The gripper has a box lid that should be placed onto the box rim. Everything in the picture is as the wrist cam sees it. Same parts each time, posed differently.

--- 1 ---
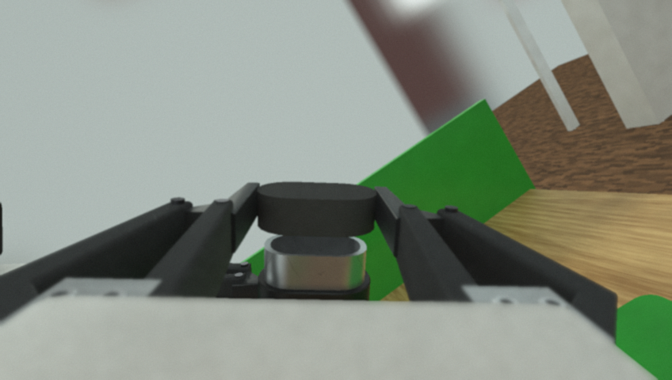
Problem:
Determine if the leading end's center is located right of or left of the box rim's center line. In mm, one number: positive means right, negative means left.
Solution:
0.0

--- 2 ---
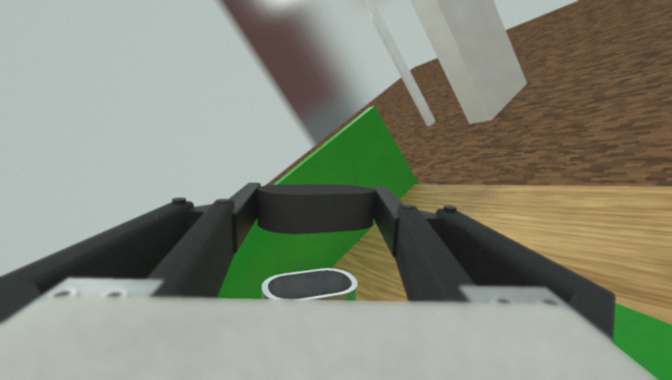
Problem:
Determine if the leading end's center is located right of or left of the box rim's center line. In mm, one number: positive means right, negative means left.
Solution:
1.9

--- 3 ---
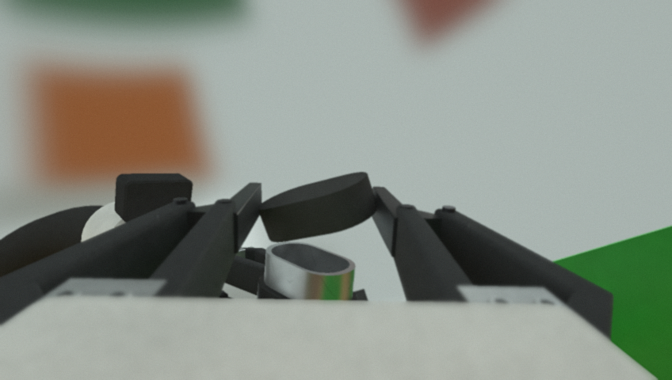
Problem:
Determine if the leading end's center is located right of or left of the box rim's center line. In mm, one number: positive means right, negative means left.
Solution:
4.8

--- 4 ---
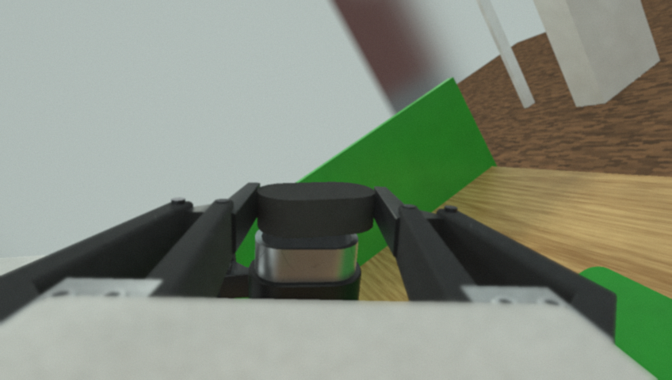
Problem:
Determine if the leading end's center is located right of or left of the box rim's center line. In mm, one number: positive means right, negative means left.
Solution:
3.9

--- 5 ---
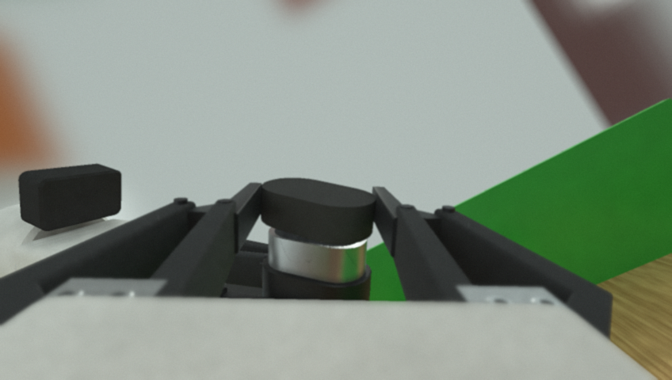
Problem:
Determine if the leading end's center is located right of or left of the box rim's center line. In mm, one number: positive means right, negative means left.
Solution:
-1.0

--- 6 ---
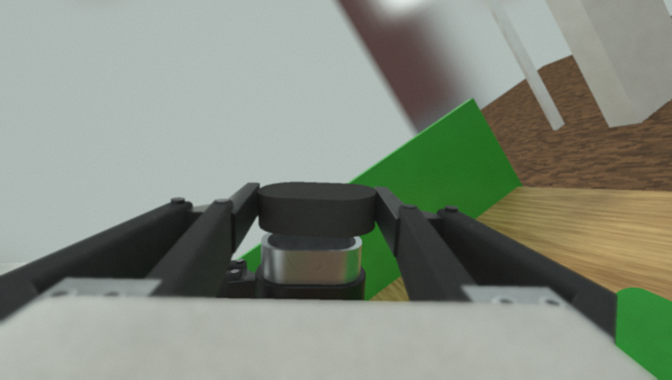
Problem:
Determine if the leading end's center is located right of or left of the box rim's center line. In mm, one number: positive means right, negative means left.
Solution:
2.2

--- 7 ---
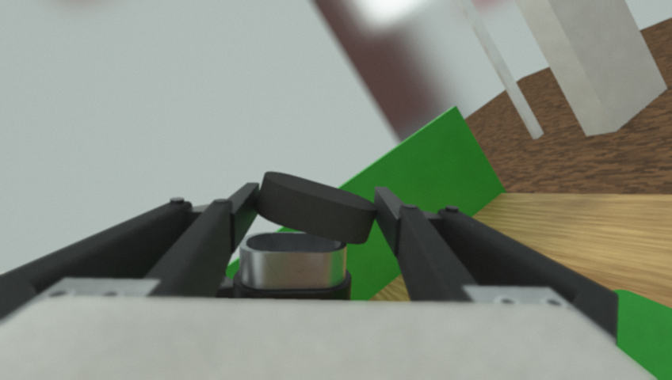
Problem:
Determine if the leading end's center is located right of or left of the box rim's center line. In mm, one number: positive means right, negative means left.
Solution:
8.1

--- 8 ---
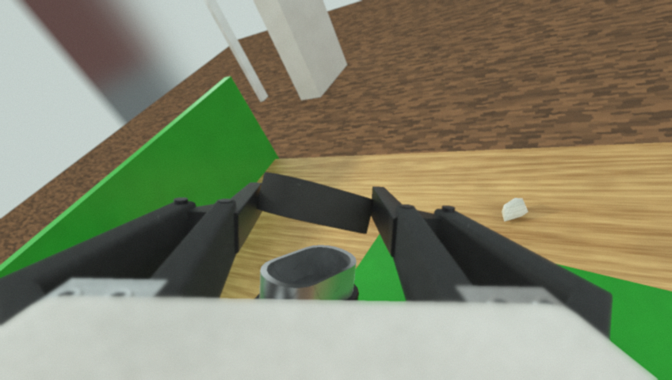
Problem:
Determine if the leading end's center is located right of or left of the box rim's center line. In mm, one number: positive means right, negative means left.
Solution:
-0.4
